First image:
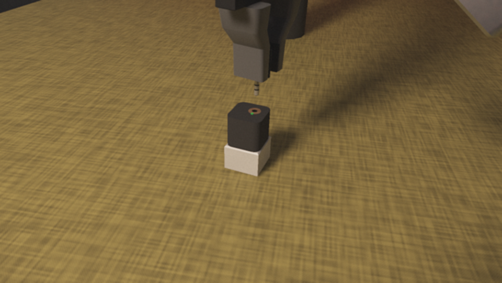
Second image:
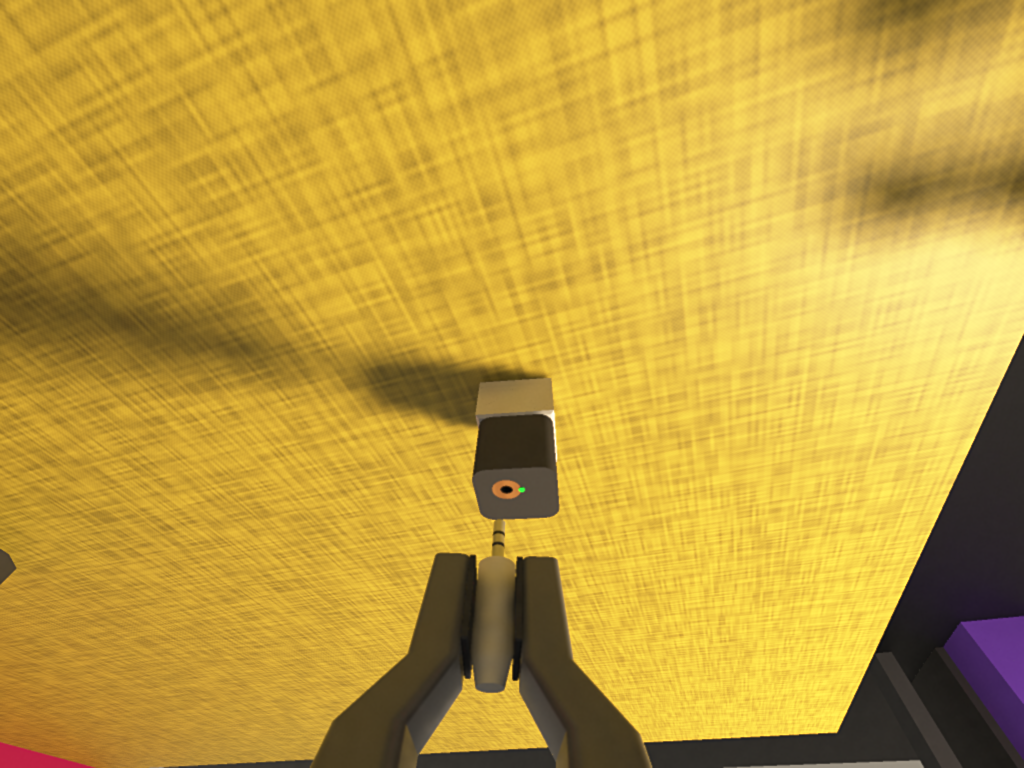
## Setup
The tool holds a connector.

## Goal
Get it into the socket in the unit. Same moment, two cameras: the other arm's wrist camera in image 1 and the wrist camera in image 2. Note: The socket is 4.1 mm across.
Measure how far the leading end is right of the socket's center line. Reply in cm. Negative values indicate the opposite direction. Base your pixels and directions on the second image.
-0.2
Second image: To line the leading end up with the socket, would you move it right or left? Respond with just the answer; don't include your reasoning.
right
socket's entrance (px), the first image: (254,110)
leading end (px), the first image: (256,95)
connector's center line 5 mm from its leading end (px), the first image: (256,88)
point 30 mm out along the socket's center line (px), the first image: (256,71)
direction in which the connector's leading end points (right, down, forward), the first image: [-0.03, 0.84, 0.54]
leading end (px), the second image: (499,521)
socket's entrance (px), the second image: (506,489)
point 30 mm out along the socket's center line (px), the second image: (502,581)
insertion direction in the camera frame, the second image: [0.03, -0.61, 0.79]
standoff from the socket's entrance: 1.2 cm
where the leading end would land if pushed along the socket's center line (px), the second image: (501,489)
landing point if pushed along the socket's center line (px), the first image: (255,110)
